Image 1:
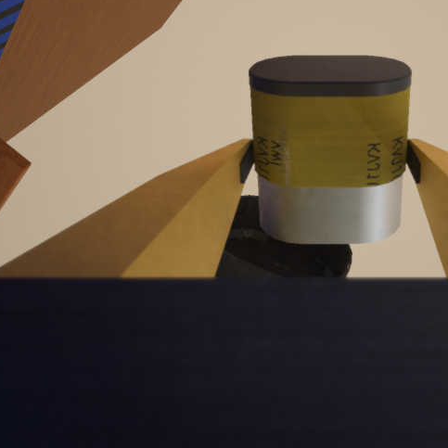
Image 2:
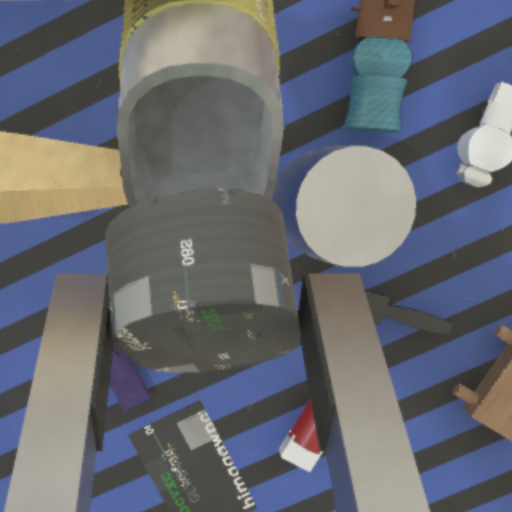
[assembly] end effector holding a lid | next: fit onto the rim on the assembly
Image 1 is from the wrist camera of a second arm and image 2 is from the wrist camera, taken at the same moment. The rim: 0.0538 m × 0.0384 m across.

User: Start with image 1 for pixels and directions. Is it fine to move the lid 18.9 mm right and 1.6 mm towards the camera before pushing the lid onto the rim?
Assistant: Not yet. Tilt the lid's rear end 17° right and 7° towards the camera, pivoting on its leading end. Roll it 12° clockwise, as seen from its rear end. Then make that move, and push it straight on.

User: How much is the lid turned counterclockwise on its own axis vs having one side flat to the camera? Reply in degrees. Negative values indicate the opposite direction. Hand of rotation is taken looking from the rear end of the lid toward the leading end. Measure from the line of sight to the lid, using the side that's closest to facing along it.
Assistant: 6

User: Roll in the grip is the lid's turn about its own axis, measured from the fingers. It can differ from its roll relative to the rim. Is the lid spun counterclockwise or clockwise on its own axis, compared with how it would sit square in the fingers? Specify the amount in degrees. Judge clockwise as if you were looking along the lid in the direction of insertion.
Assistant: Counterclockwise, 11°

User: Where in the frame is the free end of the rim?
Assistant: (330, 215)

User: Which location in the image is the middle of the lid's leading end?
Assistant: (282, 236)

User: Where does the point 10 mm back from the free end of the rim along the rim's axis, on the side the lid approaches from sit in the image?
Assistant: (330, 237)

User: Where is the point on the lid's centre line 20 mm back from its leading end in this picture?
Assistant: (269, 274)

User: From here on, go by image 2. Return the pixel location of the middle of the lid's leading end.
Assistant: (200, 243)

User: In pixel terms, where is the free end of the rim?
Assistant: (199, 160)

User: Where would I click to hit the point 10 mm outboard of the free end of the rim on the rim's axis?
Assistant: (200, 189)

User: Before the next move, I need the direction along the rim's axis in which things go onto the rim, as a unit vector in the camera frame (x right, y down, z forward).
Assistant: [0.00, -0.82, 0.58]

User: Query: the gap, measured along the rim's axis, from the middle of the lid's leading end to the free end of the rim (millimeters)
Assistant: 10.1 mm

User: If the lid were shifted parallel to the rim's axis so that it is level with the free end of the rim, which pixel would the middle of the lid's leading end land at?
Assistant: (200, 215)

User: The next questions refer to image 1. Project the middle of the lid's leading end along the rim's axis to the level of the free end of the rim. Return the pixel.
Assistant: (281, 214)
